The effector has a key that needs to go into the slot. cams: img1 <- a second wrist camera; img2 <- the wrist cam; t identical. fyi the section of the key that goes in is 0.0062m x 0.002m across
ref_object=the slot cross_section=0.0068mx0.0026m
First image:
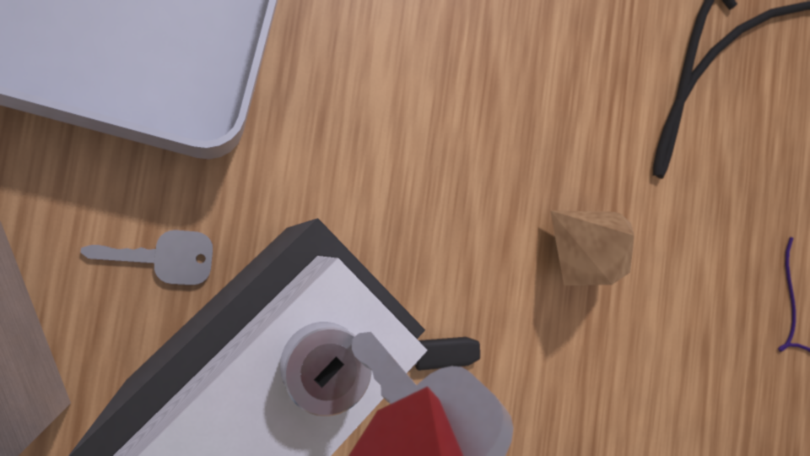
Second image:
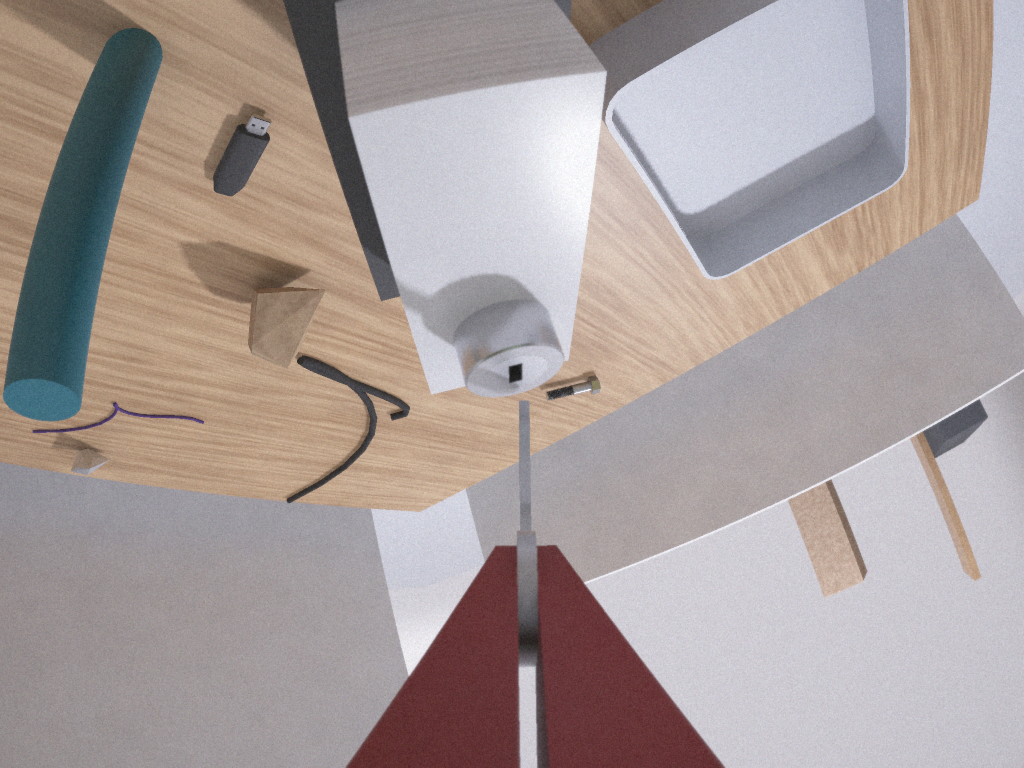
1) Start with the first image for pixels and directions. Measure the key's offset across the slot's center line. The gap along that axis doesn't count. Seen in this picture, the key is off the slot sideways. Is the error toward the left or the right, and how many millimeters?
Toward the right, 5.9 mm
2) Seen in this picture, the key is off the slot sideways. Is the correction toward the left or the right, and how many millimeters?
Toward the left, 5.9 mm
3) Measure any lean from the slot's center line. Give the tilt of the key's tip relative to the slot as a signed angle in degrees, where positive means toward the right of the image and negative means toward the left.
-6°
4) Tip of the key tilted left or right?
Left
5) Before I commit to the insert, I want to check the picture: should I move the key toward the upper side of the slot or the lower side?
Move it toward the lower side in the picture.
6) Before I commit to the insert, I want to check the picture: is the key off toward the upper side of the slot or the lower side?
It's off toward the upper side in the picture.
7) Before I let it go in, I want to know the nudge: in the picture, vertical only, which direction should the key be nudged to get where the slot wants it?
Down
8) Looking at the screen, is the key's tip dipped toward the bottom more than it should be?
No
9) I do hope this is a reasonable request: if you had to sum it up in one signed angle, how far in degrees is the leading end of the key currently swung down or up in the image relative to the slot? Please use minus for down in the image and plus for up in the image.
+15°
